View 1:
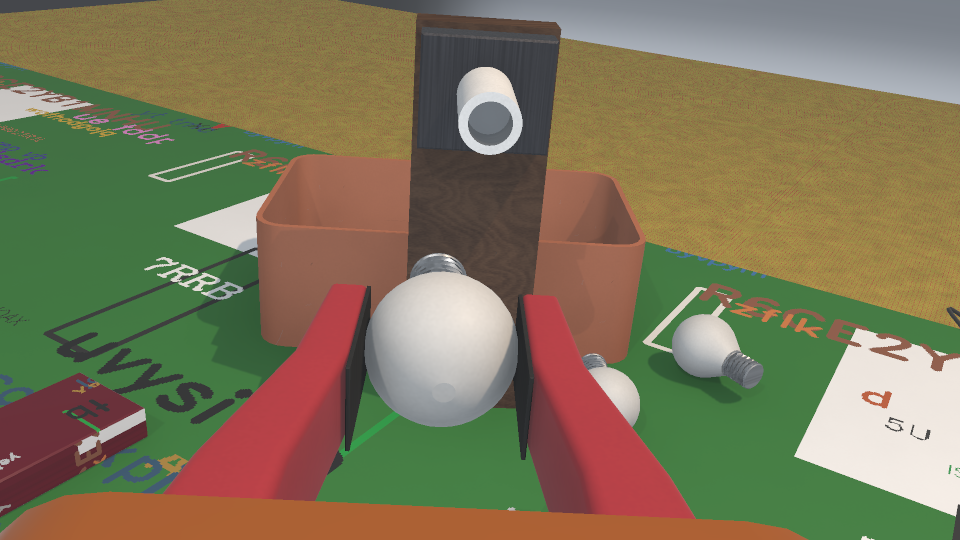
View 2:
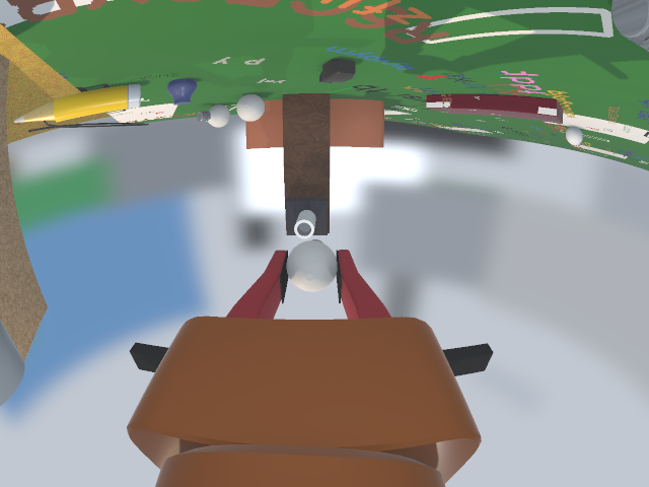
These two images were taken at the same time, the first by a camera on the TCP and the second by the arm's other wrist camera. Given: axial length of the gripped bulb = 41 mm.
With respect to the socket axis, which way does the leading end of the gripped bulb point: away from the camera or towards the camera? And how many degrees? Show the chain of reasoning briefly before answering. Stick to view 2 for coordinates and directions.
If it were straight, the gripped bulb would be seen about 23° from end-on
It's seen about 21° from end-on
Its rear end leans 23 - 21 = 2° towards the camera, so its leading end points away from the camera
Final answer: 2° away
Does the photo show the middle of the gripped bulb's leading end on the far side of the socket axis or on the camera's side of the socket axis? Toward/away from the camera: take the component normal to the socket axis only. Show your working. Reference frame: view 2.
View 2: leading end at x=315, y=247, socket at x=304, y=229
View 1: leading end at x=438, y=277, socket at x=490, y=123
Let g be the gap along the axis, d the offset away from view 2's camera, and s the offset to the right in view 2
s ≈ 10.8 mm
In view 2 it looks 9.4 mm out along the axis: 0.33 g + 0.94 d - 0.06 s = 9.4
In view 1 it looks 28.7 mm out along the axis: 0.26 g - 0.87 d - 0.42 s = 28.7
Solving: g = 75.2 mm, d = -15.7 mm
Final answer: camera's side
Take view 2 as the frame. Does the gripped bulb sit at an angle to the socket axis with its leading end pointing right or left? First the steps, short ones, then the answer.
Leading end at x=315, y=247
30 mm back along its center line: x=311, y=267
If it were straight, that would be at x=313, y=269
The difference has a component of 2.0 px left
At about 1.89 px/mm, that's 2.0 / 1.89 = 1.1 mm
Its rear end leans asin(1.1 / 30) = 2° that way, so its leading end points right
Final answer: right
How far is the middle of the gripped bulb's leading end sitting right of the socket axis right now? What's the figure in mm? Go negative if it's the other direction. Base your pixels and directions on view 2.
10.8
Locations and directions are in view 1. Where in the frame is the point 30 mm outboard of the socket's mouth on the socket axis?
x=496, y=155
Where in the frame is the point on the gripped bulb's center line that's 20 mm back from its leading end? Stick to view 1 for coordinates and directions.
x=440, y=326
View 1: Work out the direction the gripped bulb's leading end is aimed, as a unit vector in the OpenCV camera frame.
[-0.07, -0.45, 0.89]
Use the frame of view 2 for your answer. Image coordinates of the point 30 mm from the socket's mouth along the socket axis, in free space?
x=301, y=241
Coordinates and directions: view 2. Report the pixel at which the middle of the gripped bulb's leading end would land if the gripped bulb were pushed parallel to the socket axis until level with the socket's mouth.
x=319, y=215
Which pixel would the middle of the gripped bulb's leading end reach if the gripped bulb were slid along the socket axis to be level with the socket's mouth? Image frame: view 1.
x=439, y=165
